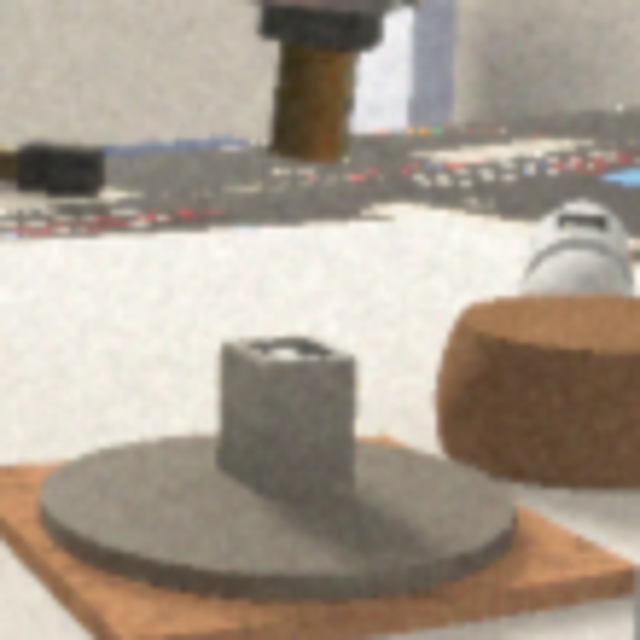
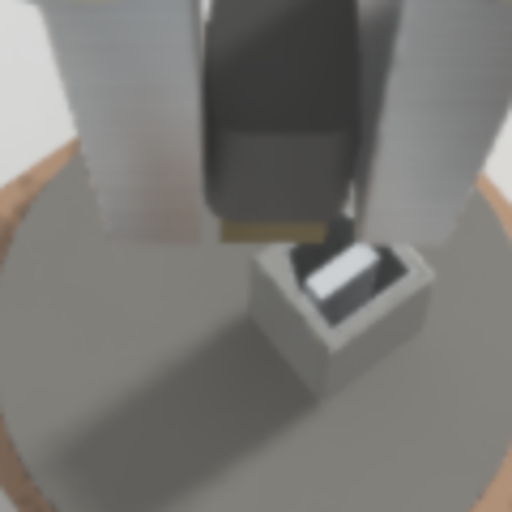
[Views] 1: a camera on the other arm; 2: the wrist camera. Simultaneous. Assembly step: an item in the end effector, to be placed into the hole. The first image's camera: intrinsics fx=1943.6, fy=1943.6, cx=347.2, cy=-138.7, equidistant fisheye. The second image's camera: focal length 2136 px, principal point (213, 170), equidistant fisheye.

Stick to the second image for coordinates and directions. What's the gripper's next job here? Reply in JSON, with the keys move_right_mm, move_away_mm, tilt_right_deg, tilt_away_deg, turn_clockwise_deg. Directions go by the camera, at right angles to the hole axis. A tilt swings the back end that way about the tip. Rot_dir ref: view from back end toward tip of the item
{"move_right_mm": 6.4, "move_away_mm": 3.3, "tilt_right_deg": -1, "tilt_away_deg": 4, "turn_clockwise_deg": -37}
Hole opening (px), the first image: (288, 347)
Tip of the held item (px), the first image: (307, 157)
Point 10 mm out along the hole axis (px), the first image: (291, 258)
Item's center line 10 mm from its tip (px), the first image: (317, 62)
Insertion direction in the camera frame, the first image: [-0.04, 1.00, -0.02]
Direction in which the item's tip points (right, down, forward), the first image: [-0.11, 0.99, -0.02]
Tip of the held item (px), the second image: (271, 197)
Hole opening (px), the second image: (343, 265)
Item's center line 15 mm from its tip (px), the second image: (277, 130)
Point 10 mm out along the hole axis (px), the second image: (349, 223)
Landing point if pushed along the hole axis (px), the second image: (266, 295)
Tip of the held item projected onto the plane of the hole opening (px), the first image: (299, 363)
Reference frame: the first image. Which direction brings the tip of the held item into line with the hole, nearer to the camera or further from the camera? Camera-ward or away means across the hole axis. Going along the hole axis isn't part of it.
Further
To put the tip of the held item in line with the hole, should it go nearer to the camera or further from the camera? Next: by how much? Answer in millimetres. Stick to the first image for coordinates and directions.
7.1 mm further
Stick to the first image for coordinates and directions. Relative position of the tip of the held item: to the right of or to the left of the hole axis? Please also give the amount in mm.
1.3 mm right
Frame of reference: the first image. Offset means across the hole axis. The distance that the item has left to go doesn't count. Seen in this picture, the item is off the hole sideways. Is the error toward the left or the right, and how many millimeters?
Toward the right, 1.3 mm
